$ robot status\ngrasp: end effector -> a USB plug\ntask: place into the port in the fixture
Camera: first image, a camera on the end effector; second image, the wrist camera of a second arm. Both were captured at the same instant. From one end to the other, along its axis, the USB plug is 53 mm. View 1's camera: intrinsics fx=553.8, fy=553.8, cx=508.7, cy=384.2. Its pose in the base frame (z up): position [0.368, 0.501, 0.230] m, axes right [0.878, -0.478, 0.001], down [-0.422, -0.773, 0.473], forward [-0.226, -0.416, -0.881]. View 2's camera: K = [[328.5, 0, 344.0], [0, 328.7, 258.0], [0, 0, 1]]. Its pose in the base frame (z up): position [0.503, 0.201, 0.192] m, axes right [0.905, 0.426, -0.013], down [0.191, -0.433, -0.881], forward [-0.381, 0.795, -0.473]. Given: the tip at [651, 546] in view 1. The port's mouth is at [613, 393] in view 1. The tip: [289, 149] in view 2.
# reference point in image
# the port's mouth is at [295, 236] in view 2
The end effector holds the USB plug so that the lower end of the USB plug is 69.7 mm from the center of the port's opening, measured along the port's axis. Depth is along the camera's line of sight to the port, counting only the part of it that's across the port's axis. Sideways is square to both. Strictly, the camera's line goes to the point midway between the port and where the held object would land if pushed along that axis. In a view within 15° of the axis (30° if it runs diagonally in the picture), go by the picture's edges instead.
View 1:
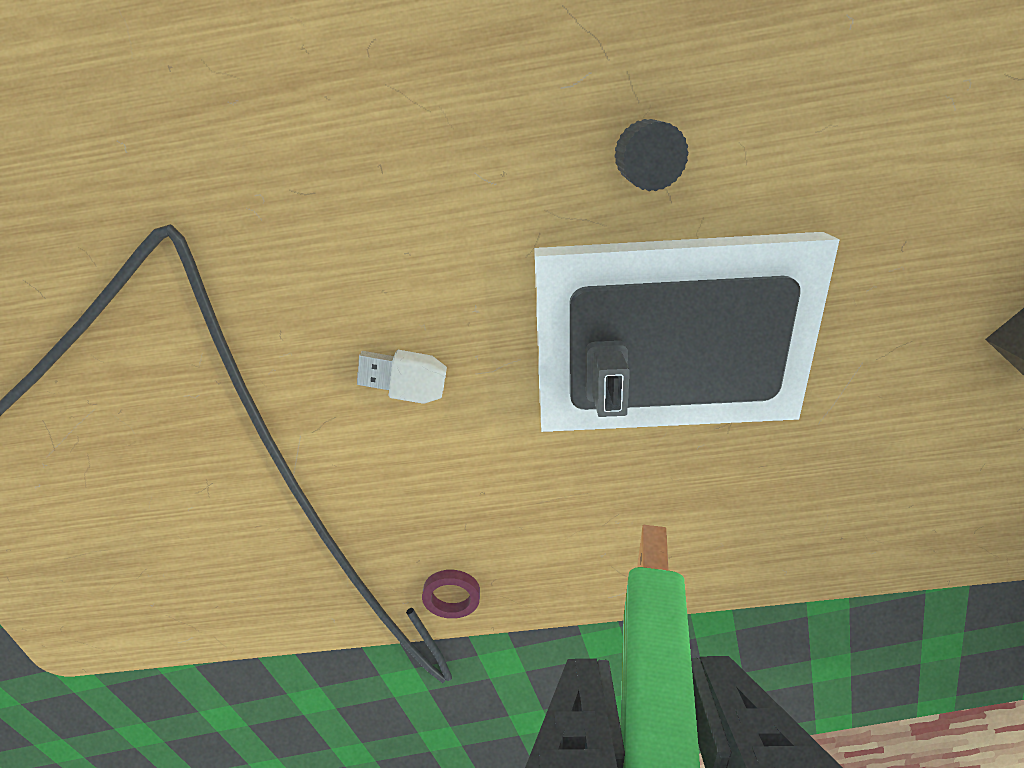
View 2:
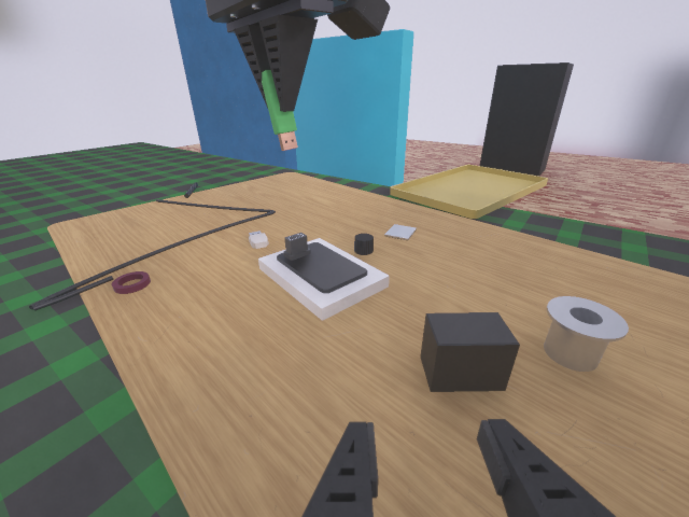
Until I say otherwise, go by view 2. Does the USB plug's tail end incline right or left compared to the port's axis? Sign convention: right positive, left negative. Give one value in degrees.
-8

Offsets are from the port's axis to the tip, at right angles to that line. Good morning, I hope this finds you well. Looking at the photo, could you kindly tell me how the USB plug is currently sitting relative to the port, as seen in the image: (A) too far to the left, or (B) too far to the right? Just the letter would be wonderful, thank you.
B

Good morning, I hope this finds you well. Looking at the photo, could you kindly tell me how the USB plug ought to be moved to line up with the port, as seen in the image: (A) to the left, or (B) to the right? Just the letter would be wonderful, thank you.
A

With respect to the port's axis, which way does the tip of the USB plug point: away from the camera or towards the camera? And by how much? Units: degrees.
towards, 8 degrees

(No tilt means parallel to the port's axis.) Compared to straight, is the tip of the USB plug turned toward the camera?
Yes

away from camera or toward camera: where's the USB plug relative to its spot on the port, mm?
away from camera, 5.7 mm

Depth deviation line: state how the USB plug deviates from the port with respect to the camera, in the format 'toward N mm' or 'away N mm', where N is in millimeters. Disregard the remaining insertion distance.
away 5.7 mm

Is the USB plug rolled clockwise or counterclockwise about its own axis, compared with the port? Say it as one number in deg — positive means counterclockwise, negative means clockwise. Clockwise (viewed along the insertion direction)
-2

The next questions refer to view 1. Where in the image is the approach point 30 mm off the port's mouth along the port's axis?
[632, 448]

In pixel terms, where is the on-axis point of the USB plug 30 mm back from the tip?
[655, 694]

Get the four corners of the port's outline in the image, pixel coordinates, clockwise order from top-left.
[605, 376], [622, 375], [620, 410], [604, 410]

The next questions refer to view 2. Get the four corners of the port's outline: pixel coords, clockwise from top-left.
[287, 237], [300, 233], [303, 235], [290, 239]

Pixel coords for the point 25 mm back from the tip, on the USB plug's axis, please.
[281, 113]

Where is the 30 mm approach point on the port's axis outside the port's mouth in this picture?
[292, 202]

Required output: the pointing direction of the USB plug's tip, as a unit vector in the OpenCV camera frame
[0.18, 0.92, 0.36]

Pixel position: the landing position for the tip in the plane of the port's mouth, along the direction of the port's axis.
[297, 233]

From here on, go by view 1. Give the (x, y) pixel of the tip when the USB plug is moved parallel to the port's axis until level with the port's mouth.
[600, 382]

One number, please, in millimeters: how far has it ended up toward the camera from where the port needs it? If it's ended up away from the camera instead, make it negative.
+5.2 mm

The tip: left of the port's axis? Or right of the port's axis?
left

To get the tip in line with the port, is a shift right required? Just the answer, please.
yes
